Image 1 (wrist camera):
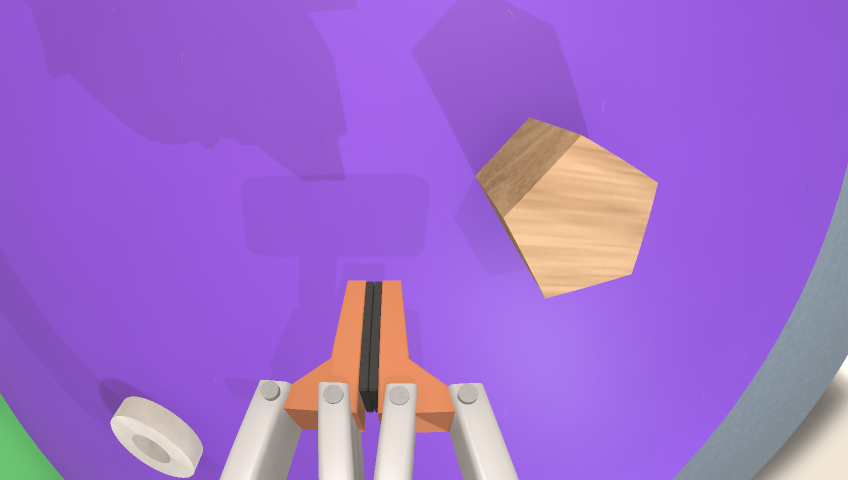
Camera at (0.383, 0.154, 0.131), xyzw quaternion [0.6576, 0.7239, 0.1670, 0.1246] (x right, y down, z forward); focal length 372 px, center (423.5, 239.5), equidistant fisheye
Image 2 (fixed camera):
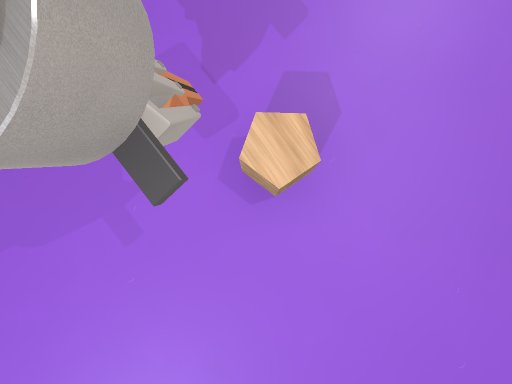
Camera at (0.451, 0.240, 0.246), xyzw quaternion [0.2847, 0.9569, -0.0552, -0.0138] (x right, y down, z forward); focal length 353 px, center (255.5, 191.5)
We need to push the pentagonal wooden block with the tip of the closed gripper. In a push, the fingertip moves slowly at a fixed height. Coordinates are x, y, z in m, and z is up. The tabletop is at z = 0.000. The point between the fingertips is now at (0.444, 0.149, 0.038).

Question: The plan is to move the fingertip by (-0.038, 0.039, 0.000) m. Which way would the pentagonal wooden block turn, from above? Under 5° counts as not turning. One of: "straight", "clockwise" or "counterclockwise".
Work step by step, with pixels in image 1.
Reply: The push goes from (376, 297) to (530, 186).
In image 1, it goes mostly right.
The center of mass is at (560, 200). Projected to the push's height, it's at (580, 217).
The push's line passes above the center of mass.
Pushing right, above the center of mass, turns it clockwise.
Answer: clockwise
